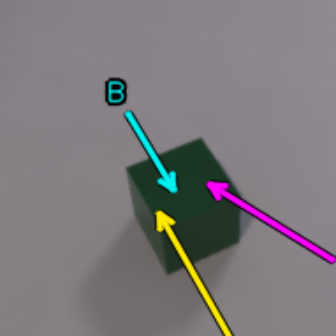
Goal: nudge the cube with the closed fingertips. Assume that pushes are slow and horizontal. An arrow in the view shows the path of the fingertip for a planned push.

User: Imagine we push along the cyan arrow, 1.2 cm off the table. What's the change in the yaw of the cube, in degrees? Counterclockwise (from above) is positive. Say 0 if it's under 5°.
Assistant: 0

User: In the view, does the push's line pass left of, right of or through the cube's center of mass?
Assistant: Through it

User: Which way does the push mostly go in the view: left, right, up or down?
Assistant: down

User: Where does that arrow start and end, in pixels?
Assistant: From (128, 113) to (173, 189)
